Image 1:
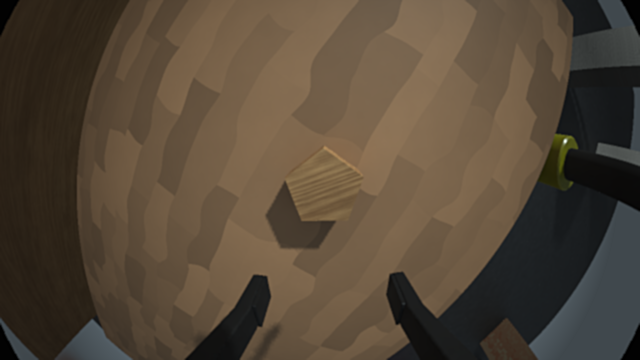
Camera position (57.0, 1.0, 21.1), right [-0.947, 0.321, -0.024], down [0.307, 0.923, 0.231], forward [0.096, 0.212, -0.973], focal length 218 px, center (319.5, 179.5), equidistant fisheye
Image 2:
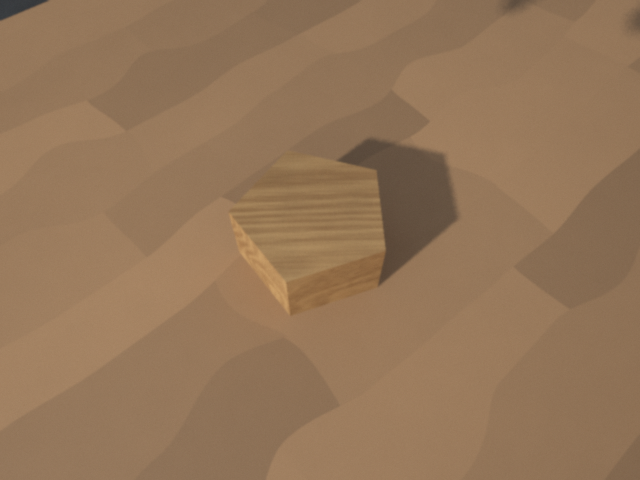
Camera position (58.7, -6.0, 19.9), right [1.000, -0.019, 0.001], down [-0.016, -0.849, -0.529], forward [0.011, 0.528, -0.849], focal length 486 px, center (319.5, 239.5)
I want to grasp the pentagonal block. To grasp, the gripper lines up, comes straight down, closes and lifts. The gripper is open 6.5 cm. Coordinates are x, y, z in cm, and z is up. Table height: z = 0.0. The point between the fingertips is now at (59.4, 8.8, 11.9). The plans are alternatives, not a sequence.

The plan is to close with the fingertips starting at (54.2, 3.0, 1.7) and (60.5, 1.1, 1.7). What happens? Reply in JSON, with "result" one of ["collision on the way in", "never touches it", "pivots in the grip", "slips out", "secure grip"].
{"result": "slips out"}

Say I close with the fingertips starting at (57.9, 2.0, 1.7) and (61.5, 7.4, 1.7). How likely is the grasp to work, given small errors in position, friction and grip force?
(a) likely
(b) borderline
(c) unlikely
c
